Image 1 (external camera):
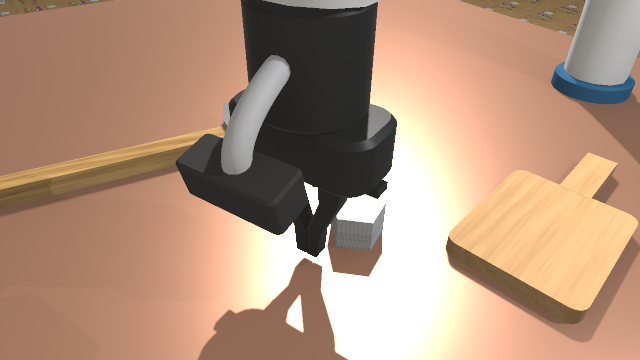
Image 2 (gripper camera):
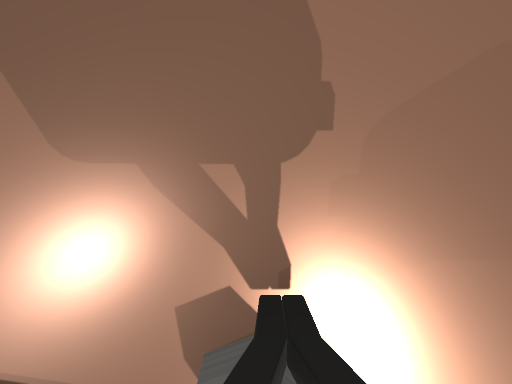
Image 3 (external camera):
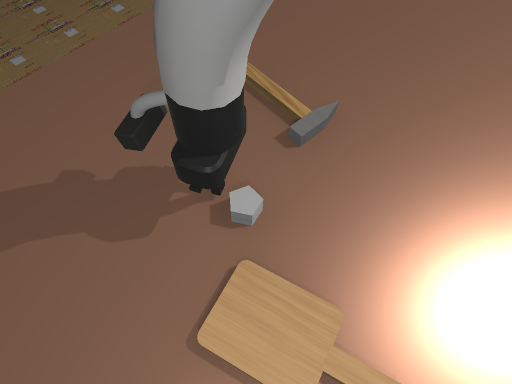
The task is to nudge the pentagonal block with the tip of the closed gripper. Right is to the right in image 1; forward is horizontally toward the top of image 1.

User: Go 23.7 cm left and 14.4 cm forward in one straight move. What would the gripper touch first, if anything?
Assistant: The hammer
